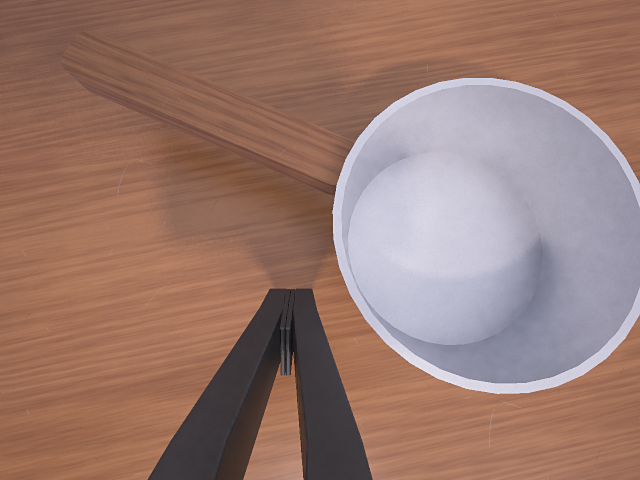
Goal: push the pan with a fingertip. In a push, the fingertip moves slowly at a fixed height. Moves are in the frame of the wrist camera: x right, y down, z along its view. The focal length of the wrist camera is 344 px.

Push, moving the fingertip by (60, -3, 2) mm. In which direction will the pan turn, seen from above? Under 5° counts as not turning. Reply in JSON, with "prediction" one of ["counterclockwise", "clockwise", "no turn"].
{"prediction": "counterclockwise"}

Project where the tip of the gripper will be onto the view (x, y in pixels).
(421, 302)

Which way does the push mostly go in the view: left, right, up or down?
right

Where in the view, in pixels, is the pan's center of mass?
(439, 229)
